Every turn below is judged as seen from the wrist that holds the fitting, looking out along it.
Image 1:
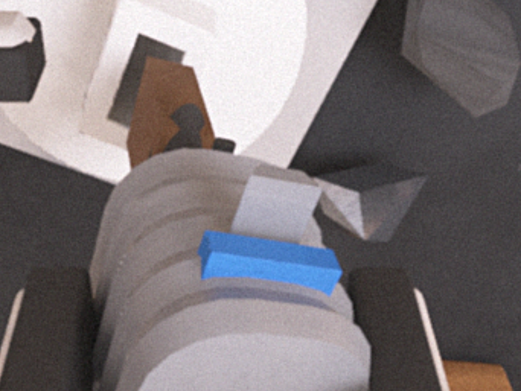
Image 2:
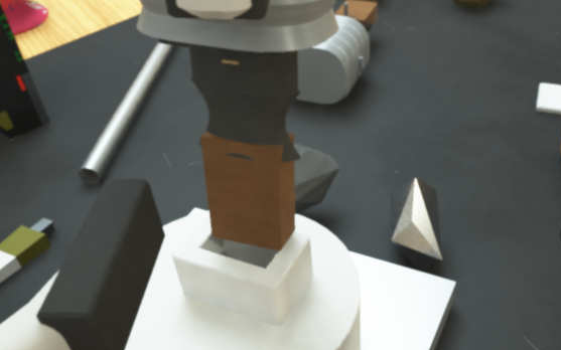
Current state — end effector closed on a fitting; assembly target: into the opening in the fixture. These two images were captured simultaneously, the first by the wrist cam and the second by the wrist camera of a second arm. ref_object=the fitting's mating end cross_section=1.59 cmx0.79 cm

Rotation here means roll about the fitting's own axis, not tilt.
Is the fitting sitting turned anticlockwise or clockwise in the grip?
Clockwise
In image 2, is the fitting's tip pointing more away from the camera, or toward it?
Away
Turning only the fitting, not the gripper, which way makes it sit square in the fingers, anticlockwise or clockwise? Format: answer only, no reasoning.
Anticlockwise
